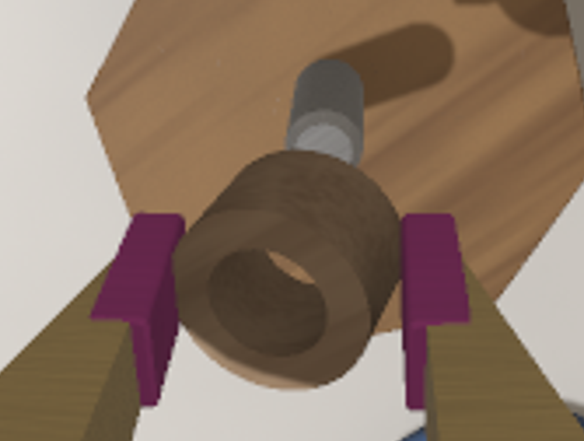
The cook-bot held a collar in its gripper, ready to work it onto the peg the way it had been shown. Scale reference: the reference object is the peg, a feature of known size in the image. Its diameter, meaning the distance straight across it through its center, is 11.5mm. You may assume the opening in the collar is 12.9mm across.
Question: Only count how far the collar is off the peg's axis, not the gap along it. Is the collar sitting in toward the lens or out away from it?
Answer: in

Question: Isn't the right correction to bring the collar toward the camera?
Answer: No

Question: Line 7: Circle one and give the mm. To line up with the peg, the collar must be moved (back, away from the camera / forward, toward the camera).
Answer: Back, away from the camera, 5.3 mm

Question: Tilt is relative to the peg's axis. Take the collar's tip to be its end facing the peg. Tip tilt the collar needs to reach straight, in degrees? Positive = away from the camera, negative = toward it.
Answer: +4°

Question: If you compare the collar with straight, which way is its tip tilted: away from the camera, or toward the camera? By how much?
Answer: Toward the camera, 4 degrees

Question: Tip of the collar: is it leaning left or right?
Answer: Right.

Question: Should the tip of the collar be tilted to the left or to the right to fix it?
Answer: The tip should be tilted to the left.

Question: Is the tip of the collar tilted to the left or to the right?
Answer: The tip is tilted to the right.
